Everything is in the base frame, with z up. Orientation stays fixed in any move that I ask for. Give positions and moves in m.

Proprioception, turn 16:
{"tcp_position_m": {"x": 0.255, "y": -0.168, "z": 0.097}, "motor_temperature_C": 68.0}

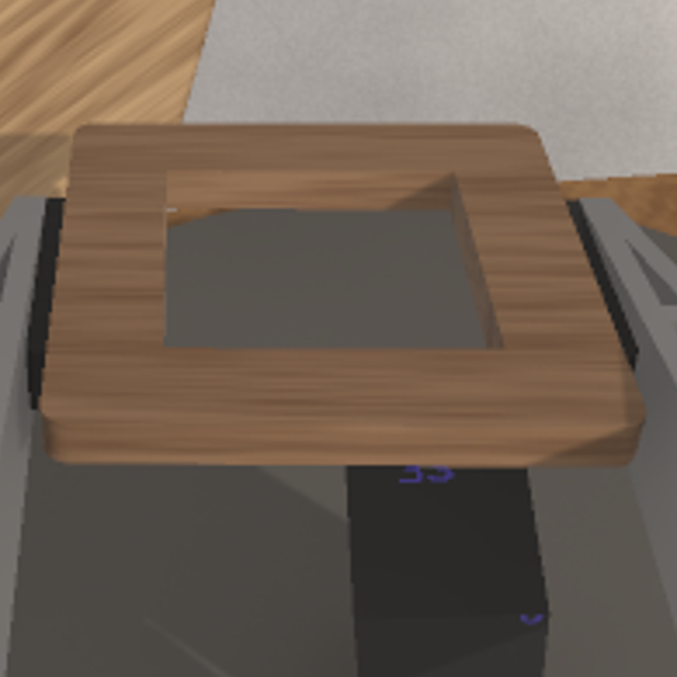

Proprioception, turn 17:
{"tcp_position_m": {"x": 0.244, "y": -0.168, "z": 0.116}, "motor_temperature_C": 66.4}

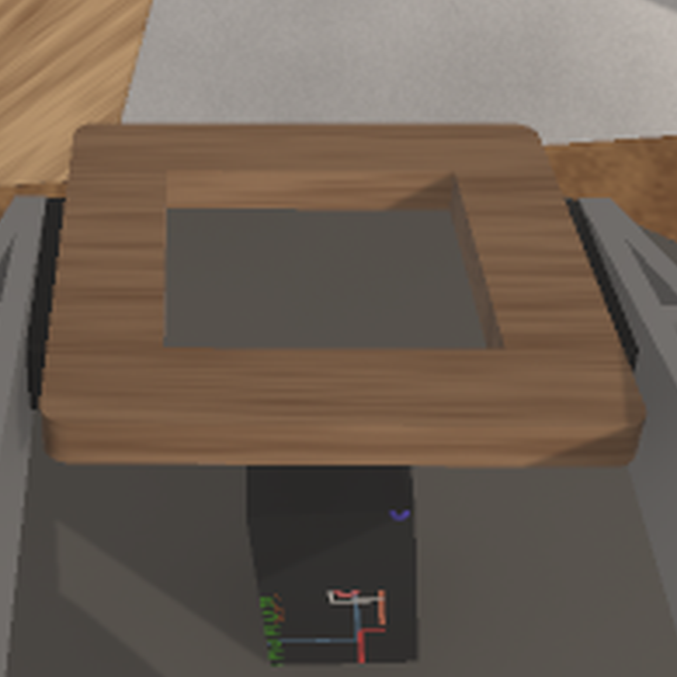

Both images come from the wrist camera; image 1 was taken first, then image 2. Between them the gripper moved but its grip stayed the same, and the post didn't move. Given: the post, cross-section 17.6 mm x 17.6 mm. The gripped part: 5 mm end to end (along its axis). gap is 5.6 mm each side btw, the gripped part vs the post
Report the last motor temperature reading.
66.4 C
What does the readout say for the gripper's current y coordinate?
-0.168 m
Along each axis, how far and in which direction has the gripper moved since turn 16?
{"x": -0.011, "y": 0.000, "z": 0.019}
